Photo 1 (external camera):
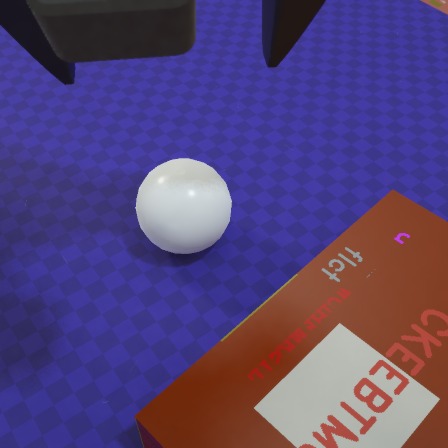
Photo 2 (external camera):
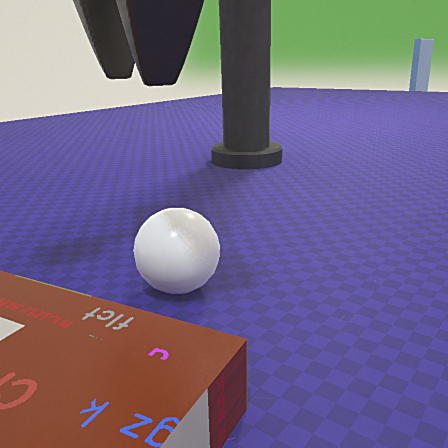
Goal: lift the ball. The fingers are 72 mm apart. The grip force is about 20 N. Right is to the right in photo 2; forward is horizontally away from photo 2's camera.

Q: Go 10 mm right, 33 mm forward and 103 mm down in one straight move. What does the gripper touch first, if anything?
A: The ball
